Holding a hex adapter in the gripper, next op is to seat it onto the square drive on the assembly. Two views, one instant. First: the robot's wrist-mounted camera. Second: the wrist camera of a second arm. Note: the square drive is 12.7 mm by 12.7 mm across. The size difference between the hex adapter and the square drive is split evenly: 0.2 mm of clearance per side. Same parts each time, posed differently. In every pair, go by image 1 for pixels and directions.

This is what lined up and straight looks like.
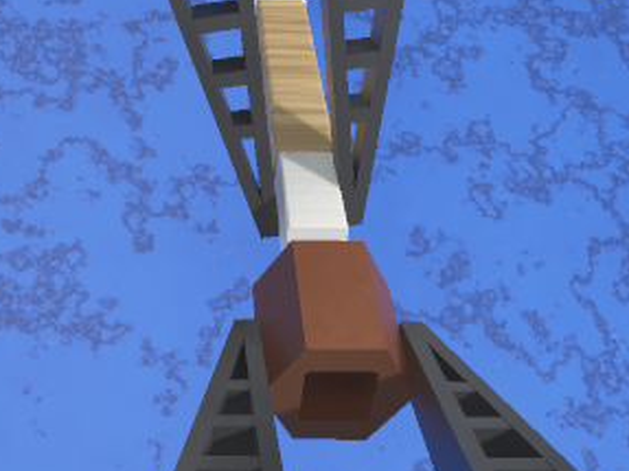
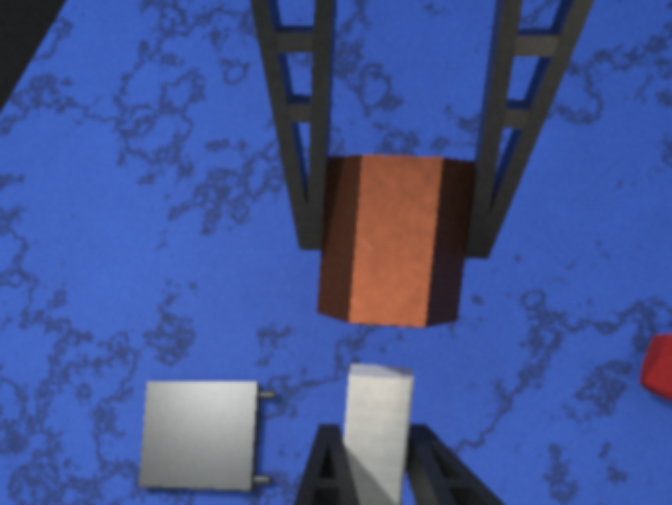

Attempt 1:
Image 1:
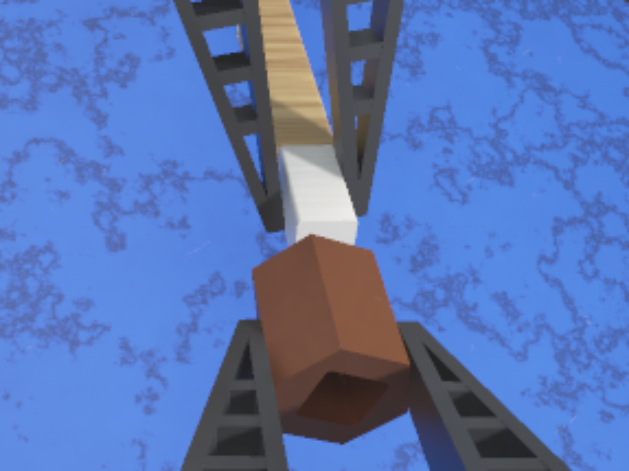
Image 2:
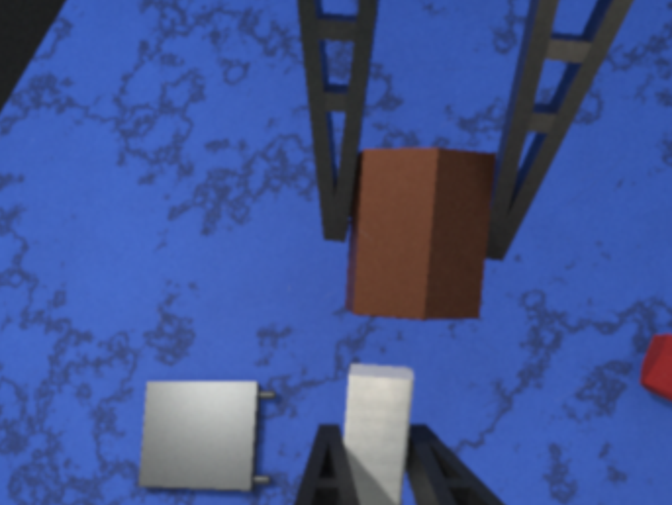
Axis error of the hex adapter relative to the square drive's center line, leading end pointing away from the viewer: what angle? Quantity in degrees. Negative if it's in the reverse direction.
-3
